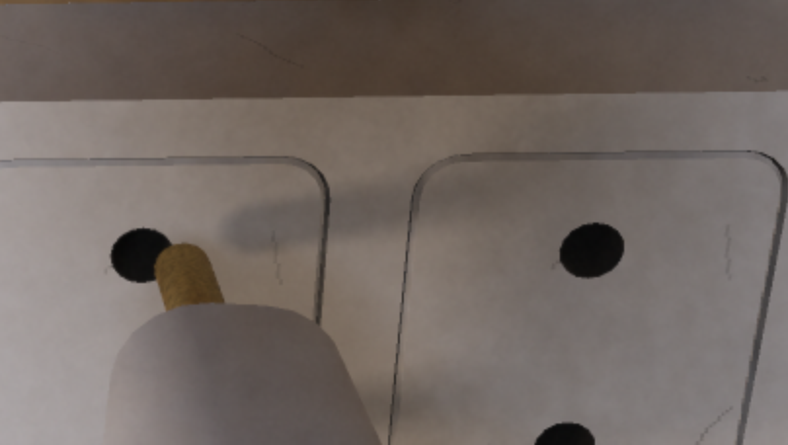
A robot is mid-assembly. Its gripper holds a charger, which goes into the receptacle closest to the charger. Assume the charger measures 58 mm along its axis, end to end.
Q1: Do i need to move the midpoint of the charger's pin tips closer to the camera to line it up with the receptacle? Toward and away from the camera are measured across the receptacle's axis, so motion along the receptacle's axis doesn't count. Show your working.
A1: Tip at (168, 367), receptacle at (139, 355)
Gap along the axis ≈ 3.5 mm
Pushed straight in, it lands at (161, 342)
Its miss has a component of 9.0 px closer to the camera
Scale that way ≈ 10.29 px/mm
Offset = 9.0 / 10.29 = 0.9 mm
=> no
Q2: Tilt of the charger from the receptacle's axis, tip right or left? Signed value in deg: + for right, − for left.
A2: -1
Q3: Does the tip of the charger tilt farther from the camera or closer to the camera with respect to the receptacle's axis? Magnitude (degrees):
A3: 1 deg farther
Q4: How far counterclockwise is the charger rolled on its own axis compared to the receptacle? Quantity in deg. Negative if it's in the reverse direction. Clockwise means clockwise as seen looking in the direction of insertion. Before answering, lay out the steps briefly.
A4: Across its tip, its midline runs from (142, 366) to (193, 369)
Matched to the receptacle, that would run from (142, 368) to (194, 367)
So it's rolled about 4° clockwise
=> -4
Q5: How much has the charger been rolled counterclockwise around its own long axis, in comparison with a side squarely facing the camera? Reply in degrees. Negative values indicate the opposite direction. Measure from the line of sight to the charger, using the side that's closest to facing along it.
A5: -20
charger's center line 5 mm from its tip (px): (178, 406)
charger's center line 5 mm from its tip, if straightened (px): (177, 406)
